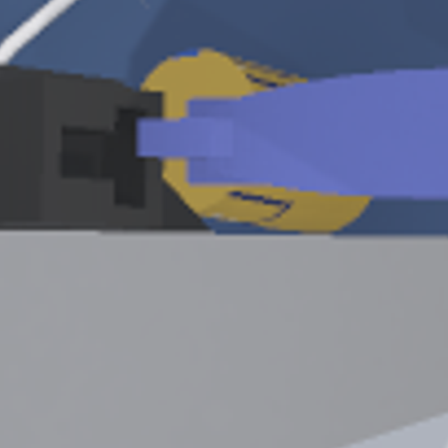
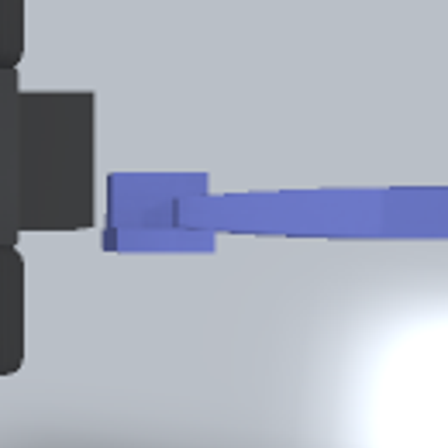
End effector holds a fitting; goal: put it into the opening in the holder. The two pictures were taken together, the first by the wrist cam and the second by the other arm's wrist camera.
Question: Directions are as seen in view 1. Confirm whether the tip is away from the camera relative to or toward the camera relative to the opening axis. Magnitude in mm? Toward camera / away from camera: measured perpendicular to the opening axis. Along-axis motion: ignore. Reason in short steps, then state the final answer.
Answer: View 1: tip at (172, 140), opening at (105, 154)
View 2: tip at (109, 212), opening at (79, 164)
Let g be the gap along the axis, d the offset away from view 1's camera, and s the offset downward in view 1
s ≈ -0.8 mm
In view 1 it looks 4.9 mm out along the axis: 0.62 g + 0.79 d = 4.9
In view 2 it looks 2.6 mm out along the axis: 0.98 g - 0.01 d + 0.21 s = 2.6
Solving: g = 2.9 mm, d = 4.0 mm
Answer: 4.0 mm away
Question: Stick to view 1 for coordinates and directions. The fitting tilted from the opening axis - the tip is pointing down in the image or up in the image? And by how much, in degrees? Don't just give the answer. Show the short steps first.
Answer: Tip at (172, 140)
20 mm back along its center line: (362, 137)
If it were straight, that would be at (362, 129)
The difference has a component of 7.3 px down in the image
At about 13.79 px/mm, that's 7.3 / 13.79 = 0.5 mm
Its tail end leans asin(0.5 / 20) = 1° that way, so its tip points up in the image
Answer: 1° up
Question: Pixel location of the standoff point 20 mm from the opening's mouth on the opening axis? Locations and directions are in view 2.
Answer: (307, 167)
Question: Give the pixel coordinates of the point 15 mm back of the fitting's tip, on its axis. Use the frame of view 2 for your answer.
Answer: (279, 213)
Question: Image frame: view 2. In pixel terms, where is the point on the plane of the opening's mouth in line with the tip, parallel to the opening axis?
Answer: (76, 212)
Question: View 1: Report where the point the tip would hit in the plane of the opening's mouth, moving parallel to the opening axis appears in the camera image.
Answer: (148, 142)
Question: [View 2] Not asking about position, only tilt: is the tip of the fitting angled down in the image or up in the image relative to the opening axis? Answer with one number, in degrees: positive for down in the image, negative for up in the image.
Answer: 0
